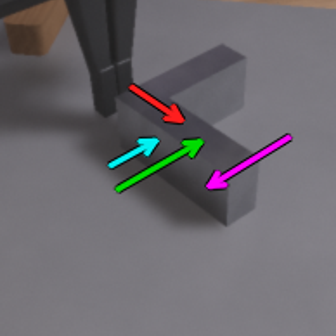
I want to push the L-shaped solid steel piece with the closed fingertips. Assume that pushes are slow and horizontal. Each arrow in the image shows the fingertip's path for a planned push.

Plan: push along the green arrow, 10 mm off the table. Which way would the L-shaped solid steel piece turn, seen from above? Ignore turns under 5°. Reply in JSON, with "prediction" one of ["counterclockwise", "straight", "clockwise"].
{"prediction": "counterclockwise"}
